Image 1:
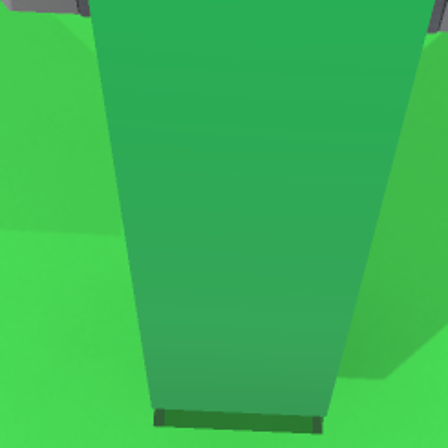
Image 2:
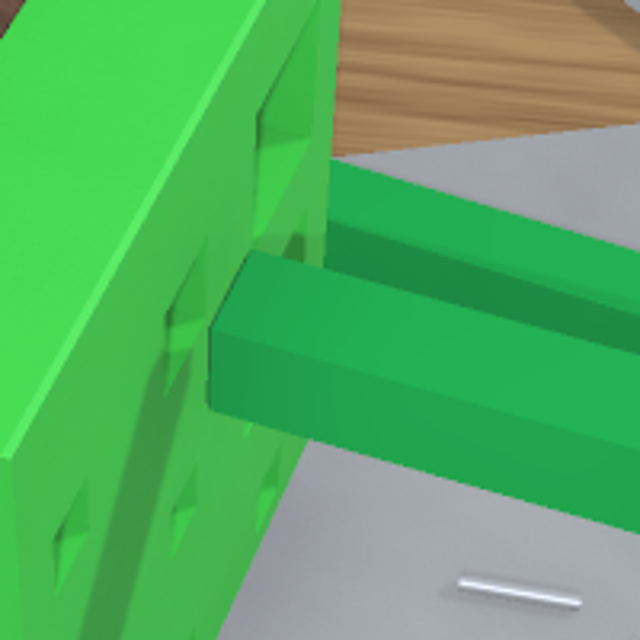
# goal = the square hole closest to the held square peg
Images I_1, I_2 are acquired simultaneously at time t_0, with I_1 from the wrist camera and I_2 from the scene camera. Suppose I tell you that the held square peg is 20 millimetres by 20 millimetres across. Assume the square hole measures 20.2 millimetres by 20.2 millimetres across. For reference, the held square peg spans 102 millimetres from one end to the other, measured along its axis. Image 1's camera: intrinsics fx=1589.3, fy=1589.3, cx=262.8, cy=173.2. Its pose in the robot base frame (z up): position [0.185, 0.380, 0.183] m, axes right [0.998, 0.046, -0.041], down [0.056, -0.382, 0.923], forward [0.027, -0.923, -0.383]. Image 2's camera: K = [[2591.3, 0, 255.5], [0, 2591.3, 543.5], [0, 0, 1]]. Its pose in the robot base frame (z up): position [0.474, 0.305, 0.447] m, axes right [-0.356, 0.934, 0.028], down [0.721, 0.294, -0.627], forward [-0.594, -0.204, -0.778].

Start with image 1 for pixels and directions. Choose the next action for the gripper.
It's lined up and straight, so slide it straight in.
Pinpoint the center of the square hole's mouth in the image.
(241, 348)
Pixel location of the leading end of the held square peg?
(243, 330)
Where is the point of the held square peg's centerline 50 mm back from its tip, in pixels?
(251, 164)
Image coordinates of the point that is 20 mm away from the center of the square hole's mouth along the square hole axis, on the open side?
(244, 297)
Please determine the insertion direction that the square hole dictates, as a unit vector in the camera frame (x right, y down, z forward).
[-0.03, 0.38, 0.92]
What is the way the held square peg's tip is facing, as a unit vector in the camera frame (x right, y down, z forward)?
[-0.03, 0.38, 0.92]
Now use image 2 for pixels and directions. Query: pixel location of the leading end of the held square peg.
(226, 328)
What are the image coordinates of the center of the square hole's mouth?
(185, 317)
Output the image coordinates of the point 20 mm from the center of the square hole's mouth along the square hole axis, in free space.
(296, 348)
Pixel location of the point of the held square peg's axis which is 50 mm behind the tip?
(509, 408)
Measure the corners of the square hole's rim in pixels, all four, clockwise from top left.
(207, 235), (205, 318), (164, 398), (164, 316)
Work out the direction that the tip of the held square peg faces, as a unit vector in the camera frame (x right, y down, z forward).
[-0.94, -0.28, 0.19]
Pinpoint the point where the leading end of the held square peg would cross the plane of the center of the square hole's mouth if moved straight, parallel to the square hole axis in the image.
(185, 317)
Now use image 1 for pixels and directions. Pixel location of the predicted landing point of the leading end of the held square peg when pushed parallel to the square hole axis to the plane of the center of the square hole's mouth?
(242, 348)
